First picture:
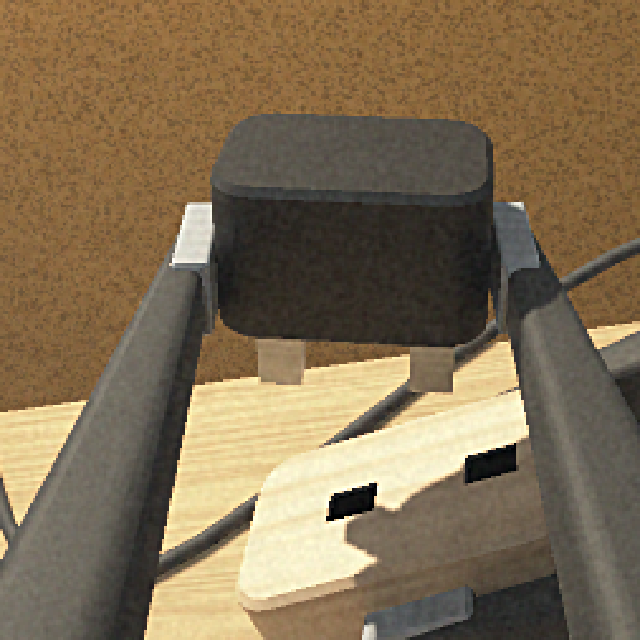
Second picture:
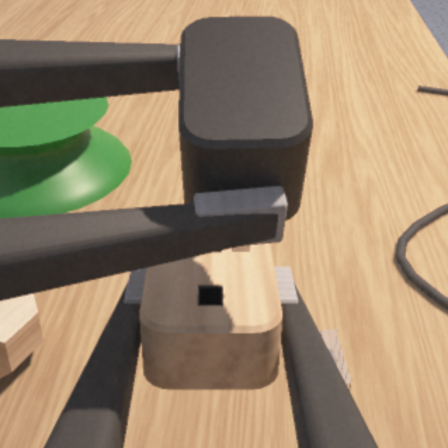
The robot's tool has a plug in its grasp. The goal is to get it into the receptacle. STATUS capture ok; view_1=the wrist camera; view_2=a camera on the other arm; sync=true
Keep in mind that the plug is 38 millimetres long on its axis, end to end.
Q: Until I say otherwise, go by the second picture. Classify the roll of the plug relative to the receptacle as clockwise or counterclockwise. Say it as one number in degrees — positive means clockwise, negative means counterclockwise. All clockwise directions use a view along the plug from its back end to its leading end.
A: -1
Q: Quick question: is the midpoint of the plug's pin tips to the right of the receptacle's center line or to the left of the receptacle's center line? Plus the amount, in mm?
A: Right, 6.2 mm
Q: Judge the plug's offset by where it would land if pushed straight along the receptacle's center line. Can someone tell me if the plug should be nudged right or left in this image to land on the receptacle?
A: It should be nudged left.
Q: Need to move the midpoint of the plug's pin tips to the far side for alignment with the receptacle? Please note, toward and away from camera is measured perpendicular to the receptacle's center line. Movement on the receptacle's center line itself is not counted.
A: No
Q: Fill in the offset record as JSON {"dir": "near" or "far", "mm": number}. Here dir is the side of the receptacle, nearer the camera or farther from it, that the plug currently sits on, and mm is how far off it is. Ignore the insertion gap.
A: {"dir": "far", "mm": 4.1}
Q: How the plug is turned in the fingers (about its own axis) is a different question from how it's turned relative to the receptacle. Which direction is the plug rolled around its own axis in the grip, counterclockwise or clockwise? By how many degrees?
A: Clockwise, 5 degrees
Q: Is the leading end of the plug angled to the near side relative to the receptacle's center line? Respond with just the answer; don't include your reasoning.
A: No
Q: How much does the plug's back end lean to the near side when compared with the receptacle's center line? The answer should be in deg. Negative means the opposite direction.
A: 25
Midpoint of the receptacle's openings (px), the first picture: (420, 483)
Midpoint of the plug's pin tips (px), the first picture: (356, 381)
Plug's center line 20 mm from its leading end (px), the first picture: (355, 267)
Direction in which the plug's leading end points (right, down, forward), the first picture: [0.00, 0.91, 0.41]
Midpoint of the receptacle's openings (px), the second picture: (210, 268)
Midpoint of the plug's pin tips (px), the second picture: (237, 202)
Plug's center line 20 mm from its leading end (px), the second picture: (239, 141)
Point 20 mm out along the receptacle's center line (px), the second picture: (210, 192)
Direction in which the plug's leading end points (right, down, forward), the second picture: [0.01, 0.64, 0.77]
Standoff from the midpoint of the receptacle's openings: 15.5 mm
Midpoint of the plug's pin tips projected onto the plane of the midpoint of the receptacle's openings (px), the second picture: (236, 259)
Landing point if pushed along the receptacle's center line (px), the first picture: (398, 459)
